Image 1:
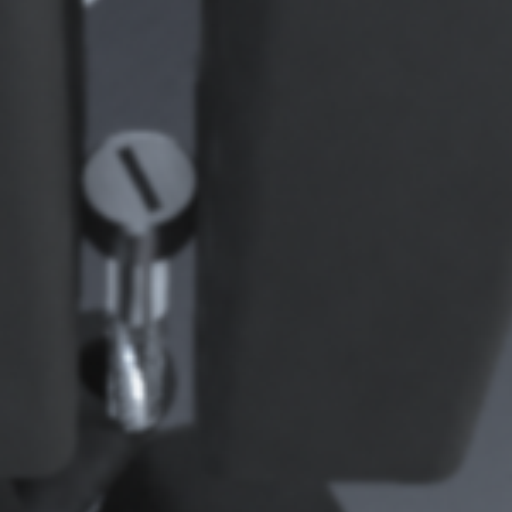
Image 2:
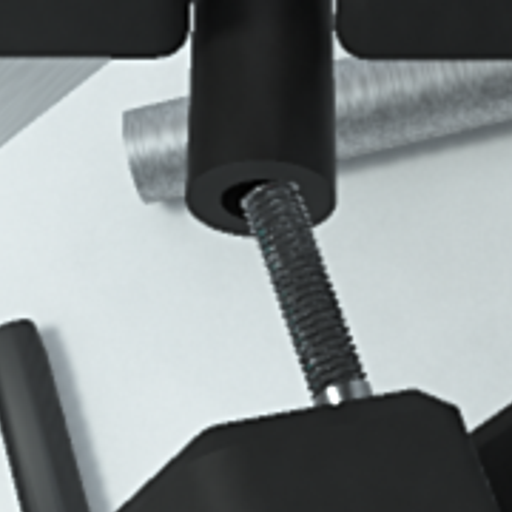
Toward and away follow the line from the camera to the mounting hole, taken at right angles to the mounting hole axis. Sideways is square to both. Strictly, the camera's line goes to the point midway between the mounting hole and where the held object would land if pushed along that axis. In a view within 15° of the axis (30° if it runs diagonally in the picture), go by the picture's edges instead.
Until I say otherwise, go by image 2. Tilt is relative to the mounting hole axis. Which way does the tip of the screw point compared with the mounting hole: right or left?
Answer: Left
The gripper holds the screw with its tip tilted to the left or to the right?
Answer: The tip is tilted to the left.
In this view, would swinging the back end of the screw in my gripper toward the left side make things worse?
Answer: No
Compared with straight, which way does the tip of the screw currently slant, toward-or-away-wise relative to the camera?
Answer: Toward the camera
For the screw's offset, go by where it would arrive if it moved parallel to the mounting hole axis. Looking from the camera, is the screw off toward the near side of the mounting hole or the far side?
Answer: Near side
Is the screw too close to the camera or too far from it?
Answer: Too close
